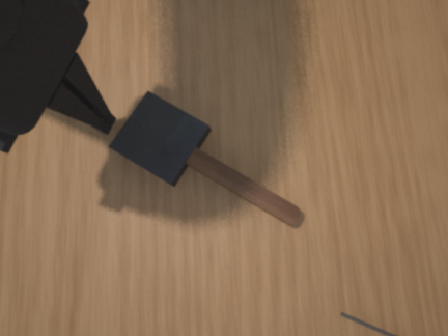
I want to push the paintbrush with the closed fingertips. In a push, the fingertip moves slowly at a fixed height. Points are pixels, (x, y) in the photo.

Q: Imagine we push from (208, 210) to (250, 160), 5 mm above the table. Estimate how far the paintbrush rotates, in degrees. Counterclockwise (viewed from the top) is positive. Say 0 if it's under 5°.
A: 27
